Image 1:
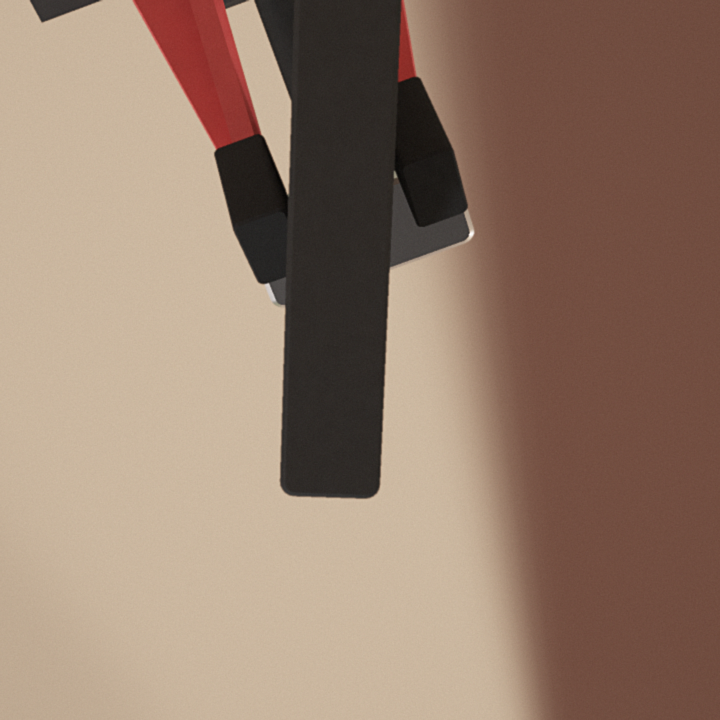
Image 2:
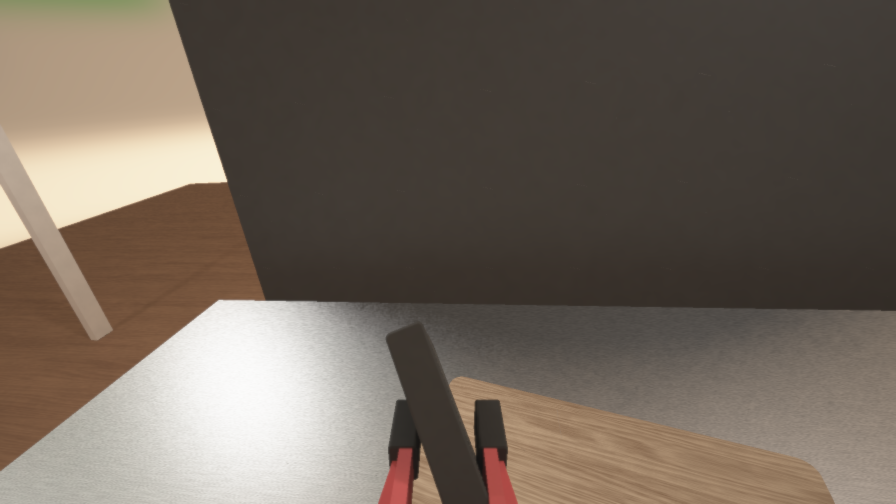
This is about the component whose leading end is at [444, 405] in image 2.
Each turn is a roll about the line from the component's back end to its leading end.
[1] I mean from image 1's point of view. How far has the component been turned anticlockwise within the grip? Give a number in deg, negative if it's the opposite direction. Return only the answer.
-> -22
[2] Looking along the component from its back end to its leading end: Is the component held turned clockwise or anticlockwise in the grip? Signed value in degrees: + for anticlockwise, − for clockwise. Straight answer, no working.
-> 22
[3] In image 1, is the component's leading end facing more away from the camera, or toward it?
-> toward
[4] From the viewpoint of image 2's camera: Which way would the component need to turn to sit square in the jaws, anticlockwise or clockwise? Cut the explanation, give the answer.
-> clockwise
